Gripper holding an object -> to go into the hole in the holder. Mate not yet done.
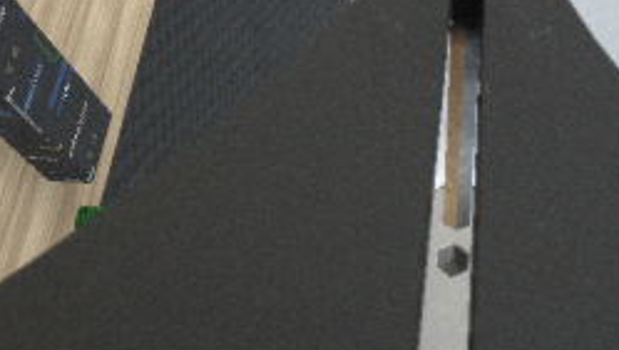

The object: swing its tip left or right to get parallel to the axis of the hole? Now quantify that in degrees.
Left, 1°

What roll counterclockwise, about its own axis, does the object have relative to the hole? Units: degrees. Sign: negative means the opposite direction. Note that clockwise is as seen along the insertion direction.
3

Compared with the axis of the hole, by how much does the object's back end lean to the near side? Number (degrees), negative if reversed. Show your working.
If it were straight, the object would be seen about 30° from end-on
It's seen about 40° from end-on
Its back end leans 40 - 30 = 10° to the far side, so its tip points to the near side
Answer: -10

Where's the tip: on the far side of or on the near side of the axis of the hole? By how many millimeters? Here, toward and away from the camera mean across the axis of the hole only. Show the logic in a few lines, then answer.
Tip at [456, 219], hole at [452, 259]
Gap along the axis ≈ 11.2 mm
Pushed straight in, it lands at [452, 272]
Its miss has a component of 13.3 px to the near side
Scale that way ≈ 8.38 px/mm
Offset = 13.3 / 8.38 = 1.6 mm
Answer: Near side, 1.6 mm

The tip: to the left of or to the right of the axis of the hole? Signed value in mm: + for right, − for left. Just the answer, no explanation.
0.2

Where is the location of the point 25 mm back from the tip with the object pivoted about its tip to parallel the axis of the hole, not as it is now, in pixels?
[467, 72]
